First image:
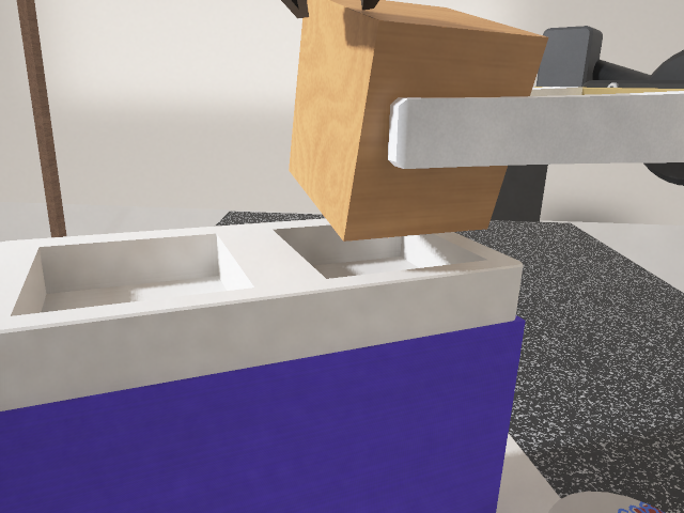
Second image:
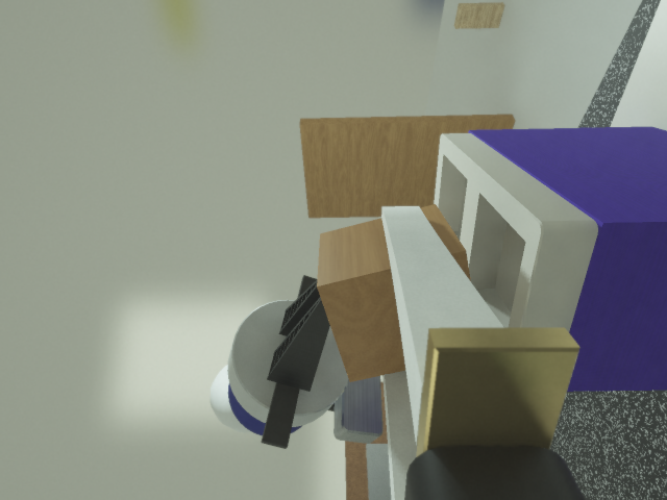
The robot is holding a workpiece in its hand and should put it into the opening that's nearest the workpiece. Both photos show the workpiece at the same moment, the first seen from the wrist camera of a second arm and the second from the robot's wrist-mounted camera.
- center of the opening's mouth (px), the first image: [371, 243]
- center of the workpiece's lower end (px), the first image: [382, 198]
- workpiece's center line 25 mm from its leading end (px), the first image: [397, 124]
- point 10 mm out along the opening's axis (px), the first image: [373, 214]
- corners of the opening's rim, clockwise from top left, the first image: [272, 229], [402, 219], [488, 259], [326, 279]
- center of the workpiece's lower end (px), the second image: [457, 274]
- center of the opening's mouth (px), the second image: [489, 270]
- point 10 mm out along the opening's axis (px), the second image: [467, 270]
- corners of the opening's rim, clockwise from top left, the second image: [479, 192], [525, 241], [501, 358], [465, 289]
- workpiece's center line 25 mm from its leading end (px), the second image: [402, 287]
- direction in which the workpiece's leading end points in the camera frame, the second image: [0.96, -0.24, -0.11]
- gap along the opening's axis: 15.4 mm
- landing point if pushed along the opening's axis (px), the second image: [492, 273]
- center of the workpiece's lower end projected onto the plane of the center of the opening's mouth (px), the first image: [380, 242]

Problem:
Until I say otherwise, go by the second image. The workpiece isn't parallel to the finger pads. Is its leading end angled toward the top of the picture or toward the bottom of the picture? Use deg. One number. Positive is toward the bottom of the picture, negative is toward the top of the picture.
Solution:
-14

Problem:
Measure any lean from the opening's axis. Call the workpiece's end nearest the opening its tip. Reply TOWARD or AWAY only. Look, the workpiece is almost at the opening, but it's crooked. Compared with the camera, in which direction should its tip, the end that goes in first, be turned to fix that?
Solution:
AWAY

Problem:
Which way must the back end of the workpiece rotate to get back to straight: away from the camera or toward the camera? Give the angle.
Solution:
Toward the camera, 7°

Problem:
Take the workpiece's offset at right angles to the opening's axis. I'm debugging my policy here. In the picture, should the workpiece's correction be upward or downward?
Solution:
Upward

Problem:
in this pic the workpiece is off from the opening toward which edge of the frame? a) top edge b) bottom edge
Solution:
b

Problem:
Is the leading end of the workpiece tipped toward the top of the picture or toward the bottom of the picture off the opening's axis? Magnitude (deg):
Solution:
13 deg up

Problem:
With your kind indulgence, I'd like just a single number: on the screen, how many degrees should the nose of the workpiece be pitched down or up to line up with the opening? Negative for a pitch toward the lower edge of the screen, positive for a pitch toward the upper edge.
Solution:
-13°

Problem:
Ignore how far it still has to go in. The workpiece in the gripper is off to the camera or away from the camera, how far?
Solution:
To the camera, 2.7 mm.

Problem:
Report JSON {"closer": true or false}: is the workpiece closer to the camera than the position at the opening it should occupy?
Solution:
{"closer": true}
